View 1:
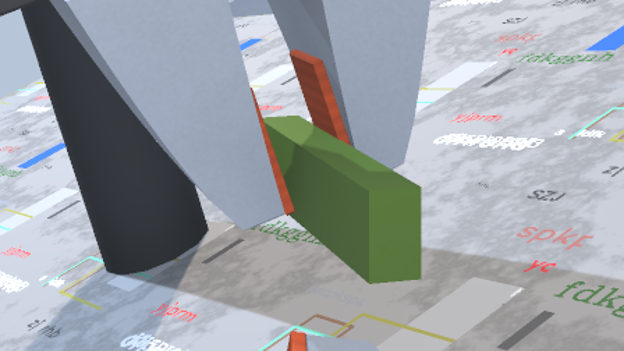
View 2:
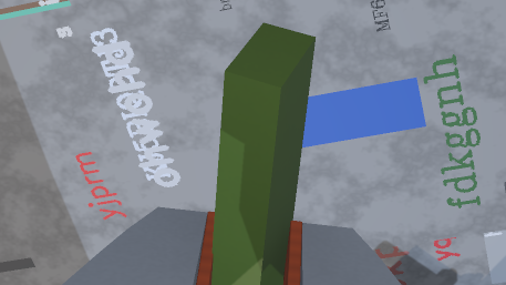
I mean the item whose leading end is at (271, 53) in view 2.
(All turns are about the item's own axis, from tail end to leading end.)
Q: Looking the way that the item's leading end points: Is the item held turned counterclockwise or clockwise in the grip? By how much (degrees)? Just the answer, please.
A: Counterclockwise, 18 degrees
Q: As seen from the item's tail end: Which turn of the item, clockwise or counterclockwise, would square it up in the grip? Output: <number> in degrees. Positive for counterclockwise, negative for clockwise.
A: -18
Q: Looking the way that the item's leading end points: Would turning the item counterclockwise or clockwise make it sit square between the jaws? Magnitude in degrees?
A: Clockwise, 18 degrees
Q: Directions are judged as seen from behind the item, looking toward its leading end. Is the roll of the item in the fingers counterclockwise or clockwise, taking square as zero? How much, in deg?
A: Counterclockwise, 18 degrees
